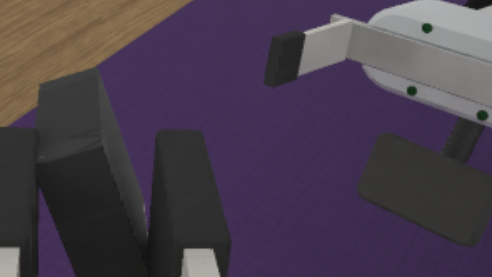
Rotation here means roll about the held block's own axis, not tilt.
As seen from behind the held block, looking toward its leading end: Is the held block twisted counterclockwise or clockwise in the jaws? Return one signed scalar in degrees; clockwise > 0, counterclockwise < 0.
-20
